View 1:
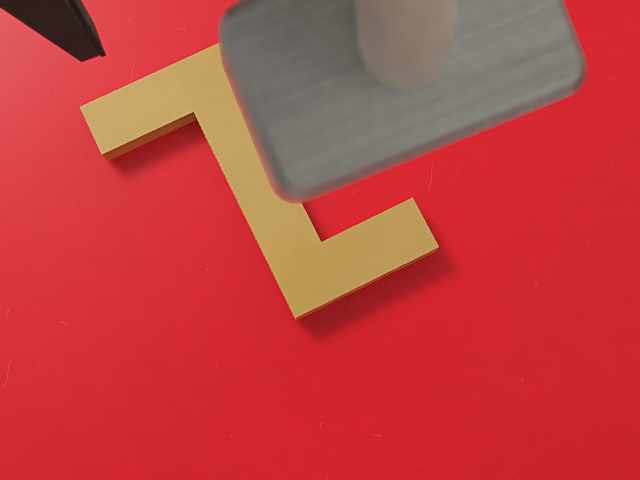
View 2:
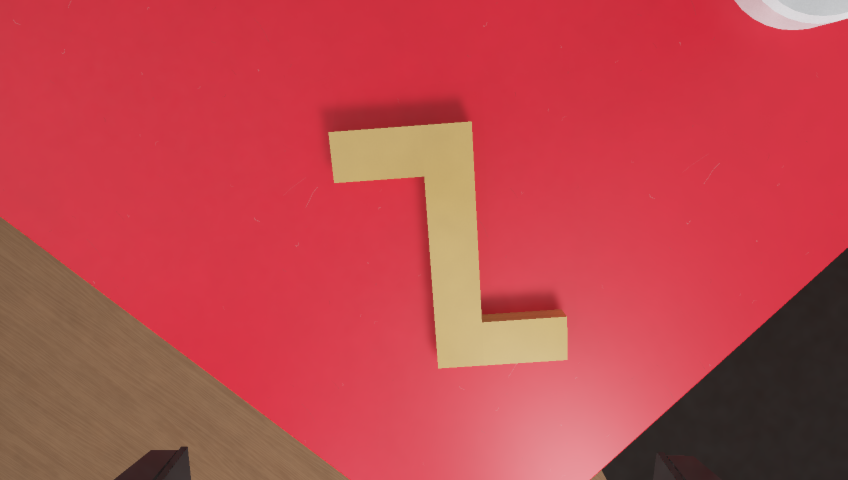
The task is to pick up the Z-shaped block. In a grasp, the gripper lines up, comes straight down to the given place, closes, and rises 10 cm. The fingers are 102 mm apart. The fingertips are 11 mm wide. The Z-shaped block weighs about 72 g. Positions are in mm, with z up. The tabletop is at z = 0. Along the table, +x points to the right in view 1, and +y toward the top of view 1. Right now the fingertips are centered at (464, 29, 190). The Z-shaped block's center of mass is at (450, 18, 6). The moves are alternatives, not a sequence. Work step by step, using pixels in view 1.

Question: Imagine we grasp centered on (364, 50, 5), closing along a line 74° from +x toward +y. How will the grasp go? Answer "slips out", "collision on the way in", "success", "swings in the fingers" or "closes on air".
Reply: Open fingertips: (51, 212) and (118, 26)
Their height above the table: 5 mm
Way in: clear.
The fingers overlap it by 7 mm from their tips.
They meet a corner or a slope.
That's too steep for friction to hold.
Answer: slips out

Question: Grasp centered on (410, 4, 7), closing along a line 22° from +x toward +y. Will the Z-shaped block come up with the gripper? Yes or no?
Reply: Open fingertips: (76, 244) and (272, 169)
Their height above the table: 7 mm
Way in: a finger hits the Z-shaped block at (270, 156).
Answer: No

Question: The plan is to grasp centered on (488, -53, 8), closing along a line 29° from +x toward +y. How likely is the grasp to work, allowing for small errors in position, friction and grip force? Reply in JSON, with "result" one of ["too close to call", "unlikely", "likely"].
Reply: Open fingertips: (239, 373) and (426, 271)
Their height above the table: 8 mm
Way in: clear.
Between the pads: nothing. They close 2 mm to the side of it.
Answer: {"result": "unlikely"}
